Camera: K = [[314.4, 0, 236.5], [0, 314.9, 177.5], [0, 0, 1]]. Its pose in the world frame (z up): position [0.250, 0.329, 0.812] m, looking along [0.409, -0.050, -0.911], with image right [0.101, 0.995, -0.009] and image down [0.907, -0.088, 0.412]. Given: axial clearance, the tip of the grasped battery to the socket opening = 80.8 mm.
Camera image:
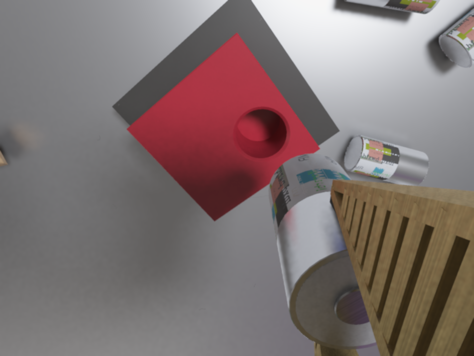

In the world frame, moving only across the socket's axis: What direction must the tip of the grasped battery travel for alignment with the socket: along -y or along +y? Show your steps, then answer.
Move right ≈ -13.6 mm, along [-0.24, 0.97, 0.00]
Move to the far side ≈ -4.5 mm, along [0.97, 0.24, 0.00]
y: -13.6 × 0.97 + -4.5 × 0.24 = -14.3 mm
Answer: -y

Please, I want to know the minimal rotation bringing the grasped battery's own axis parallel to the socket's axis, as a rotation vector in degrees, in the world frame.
[0, 0, 0]

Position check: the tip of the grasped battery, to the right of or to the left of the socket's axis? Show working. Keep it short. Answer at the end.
Tip at (307, 190), socket at (261, 135)
Gap along the axis ≈ 80.8 mm
Pushed straight in, it lands at (283, 134)
Its miss has a component of 21.0 px right
Scale that way ≈ 1.55 px/mm
Offset = 21.0 / 1.55 = 13.5 mm
Answer: Right

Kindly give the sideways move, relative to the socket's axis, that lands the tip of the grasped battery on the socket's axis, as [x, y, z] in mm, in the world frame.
[-1.1, -14.3, 0.0]

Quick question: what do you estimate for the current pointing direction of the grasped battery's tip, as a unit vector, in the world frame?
[0.00, 0.00, -1.00]

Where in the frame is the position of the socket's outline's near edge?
(253, 111)

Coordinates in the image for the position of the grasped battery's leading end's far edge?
(317, 222)

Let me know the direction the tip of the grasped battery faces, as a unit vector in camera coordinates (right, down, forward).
[0.01, -0.41, 0.91]
